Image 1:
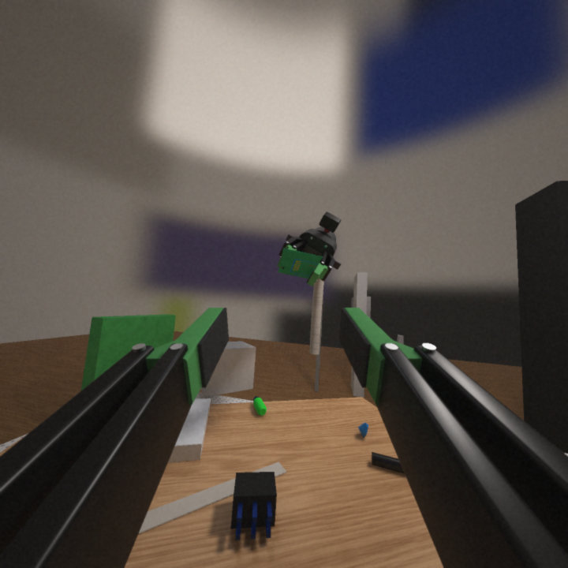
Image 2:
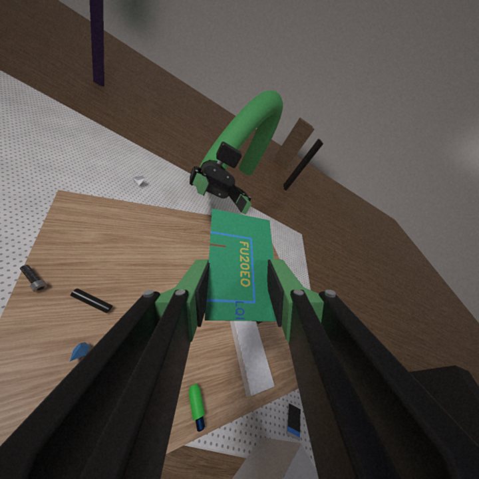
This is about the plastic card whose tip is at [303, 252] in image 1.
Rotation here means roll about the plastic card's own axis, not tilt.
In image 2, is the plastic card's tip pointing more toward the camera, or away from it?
Away

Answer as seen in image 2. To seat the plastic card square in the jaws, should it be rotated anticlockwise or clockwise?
Anticlockwise

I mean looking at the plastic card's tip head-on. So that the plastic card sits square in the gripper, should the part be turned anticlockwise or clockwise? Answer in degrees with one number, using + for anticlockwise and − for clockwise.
-20

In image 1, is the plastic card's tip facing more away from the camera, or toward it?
Toward
